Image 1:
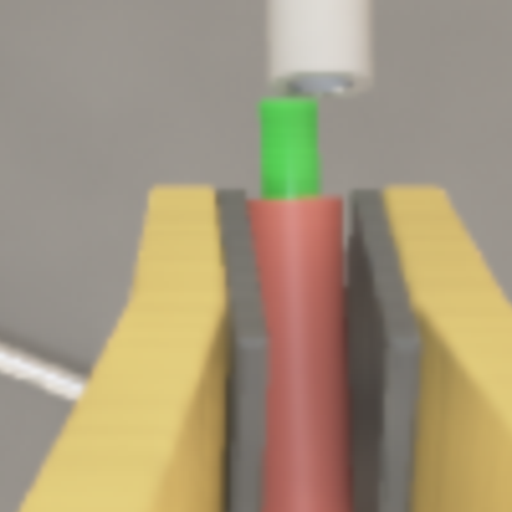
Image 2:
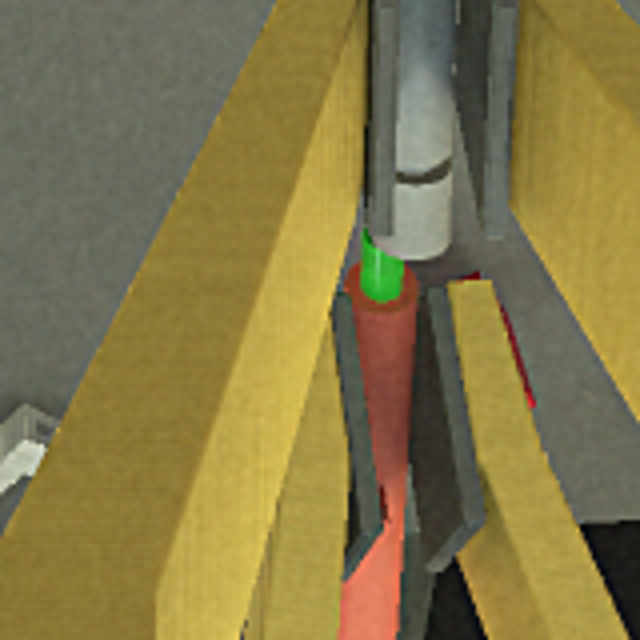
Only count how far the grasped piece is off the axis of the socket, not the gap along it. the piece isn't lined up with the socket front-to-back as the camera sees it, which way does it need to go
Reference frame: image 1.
forward, toward the camera
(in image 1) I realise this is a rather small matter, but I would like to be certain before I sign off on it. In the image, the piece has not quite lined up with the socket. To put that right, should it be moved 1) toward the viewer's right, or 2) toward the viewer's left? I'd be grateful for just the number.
1
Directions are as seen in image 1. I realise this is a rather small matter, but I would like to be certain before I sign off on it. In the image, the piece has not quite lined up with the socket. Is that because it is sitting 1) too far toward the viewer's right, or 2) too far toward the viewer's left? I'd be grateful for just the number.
2
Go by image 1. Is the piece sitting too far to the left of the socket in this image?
Yes
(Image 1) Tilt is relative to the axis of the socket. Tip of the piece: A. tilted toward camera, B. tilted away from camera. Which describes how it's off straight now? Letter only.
A
